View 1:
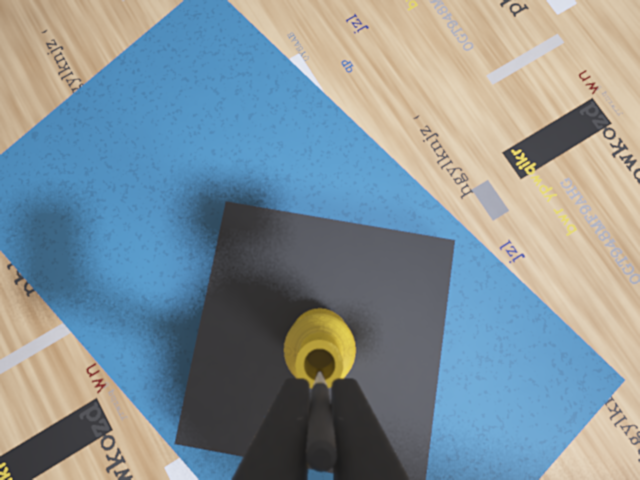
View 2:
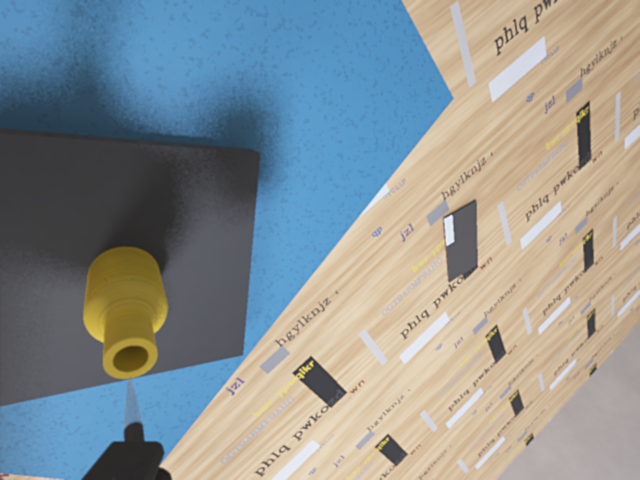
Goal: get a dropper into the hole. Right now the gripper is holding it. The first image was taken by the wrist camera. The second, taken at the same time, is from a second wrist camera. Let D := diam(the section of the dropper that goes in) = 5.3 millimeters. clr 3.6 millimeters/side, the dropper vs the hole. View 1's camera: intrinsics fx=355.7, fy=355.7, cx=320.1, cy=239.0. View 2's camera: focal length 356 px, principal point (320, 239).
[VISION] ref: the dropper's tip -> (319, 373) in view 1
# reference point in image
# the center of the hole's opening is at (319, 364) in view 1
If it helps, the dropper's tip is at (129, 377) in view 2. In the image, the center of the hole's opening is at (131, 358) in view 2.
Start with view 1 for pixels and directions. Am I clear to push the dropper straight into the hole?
Yes. It's lined up and straight, so push it straight in.
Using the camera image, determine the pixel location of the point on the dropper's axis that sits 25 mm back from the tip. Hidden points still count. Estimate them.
(320, 393)
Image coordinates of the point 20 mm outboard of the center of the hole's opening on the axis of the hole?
(319, 377)
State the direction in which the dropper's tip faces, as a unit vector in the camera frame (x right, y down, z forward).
[-0.01, 0.14, 0.99]
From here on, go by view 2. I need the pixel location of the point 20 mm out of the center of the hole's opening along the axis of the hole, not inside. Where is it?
(133, 395)
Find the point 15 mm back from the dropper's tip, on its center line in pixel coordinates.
(132, 408)
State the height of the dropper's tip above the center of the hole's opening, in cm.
1.03
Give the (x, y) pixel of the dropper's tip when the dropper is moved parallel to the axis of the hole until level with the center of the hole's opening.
(128, 359)
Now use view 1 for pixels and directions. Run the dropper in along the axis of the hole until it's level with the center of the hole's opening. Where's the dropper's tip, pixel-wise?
(319, 367)
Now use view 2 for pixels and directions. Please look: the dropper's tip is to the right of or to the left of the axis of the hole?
Left
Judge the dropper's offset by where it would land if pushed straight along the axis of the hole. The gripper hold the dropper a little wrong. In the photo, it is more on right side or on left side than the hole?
Left side
